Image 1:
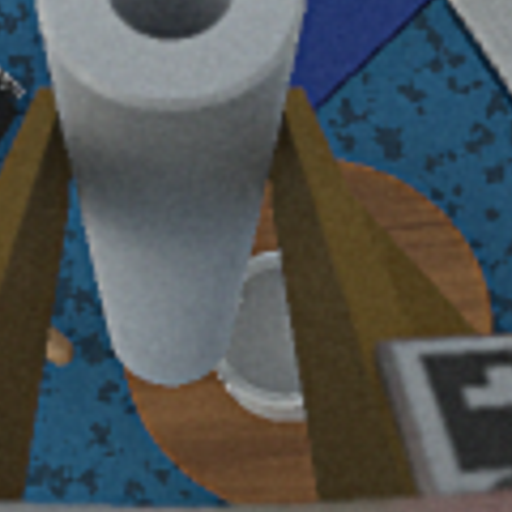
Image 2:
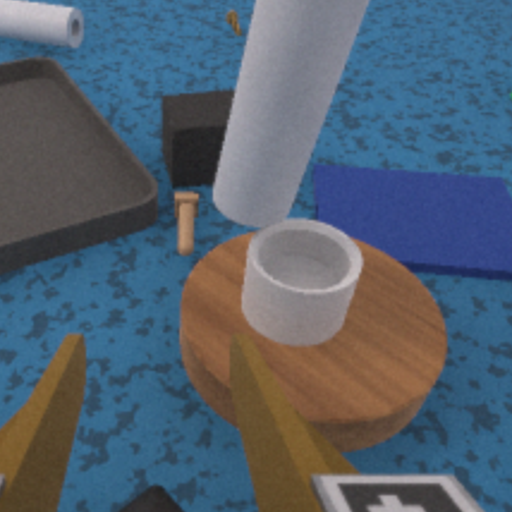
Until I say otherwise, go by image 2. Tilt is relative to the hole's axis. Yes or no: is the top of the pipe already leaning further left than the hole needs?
no

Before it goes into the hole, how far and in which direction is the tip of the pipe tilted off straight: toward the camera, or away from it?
4° away from the camera

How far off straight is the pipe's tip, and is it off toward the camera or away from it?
4°, away from the camera

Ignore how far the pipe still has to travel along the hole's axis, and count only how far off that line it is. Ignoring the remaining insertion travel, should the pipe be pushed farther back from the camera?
No.

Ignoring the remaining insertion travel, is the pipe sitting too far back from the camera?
Yes.

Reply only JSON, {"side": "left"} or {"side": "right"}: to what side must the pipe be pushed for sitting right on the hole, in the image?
{"side": "right"}
